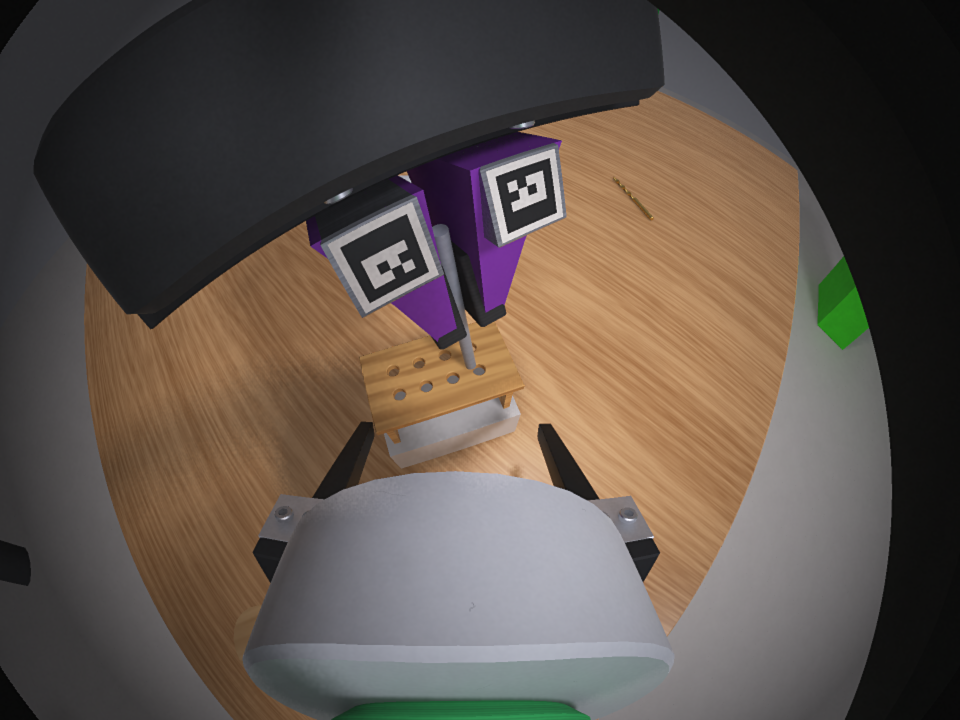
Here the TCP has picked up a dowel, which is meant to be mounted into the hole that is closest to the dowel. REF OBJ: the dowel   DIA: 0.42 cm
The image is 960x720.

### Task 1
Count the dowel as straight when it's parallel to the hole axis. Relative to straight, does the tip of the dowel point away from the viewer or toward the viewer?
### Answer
away
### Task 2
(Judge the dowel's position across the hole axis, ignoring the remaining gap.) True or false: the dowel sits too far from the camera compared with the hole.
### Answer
True
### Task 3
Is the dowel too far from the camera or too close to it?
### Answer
Too far from the camera, by 1.5 mm.
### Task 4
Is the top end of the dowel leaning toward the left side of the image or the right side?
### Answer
Left side
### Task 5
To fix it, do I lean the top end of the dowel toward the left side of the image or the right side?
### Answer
Right side
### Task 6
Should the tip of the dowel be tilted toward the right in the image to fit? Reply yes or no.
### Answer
no
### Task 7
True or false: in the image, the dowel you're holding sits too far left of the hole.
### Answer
True
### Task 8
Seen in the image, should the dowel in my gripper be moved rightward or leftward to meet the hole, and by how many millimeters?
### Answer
Rightward, 3.2 mm
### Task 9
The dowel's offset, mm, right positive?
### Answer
-3.2 mm
